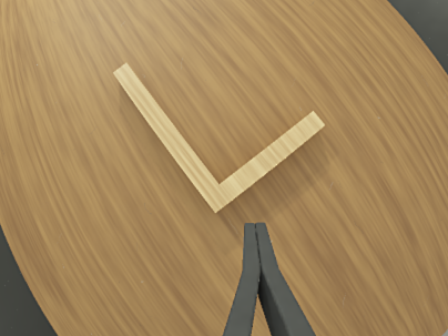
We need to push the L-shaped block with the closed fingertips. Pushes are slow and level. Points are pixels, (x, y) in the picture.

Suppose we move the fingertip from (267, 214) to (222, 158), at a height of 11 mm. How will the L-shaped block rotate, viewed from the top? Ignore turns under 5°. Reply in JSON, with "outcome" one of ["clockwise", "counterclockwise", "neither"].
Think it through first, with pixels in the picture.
In the picture, it goes mostly up.
The center of mass is at (207, 140).
The push's line passes through the center of mass.
Pushing up, through the center of mass, slides it with almost no turn.
Answer: {"outcome": "neither"}
